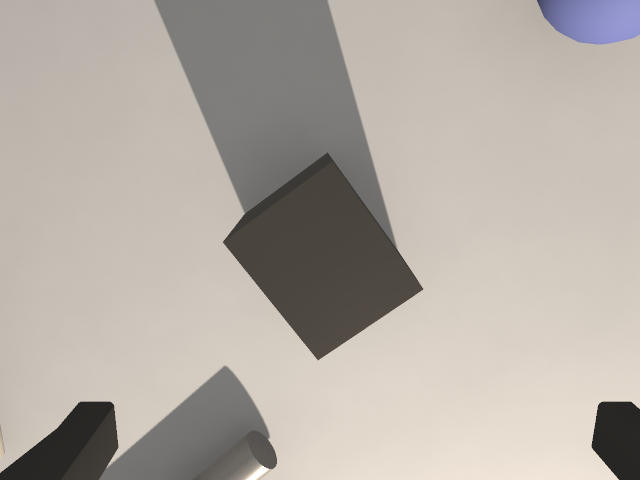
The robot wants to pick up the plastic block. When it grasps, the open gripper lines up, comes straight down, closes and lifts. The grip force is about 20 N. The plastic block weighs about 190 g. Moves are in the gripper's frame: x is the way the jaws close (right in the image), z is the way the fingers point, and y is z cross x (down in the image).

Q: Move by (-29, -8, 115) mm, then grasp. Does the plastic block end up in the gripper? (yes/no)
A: no

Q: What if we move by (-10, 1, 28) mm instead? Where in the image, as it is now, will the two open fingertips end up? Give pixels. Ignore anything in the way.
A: (120, 368) and (500, 369)

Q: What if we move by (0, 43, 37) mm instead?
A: (175, 471) and (509, 470)

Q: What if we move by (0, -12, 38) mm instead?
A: (165, 311) and (526, 312)
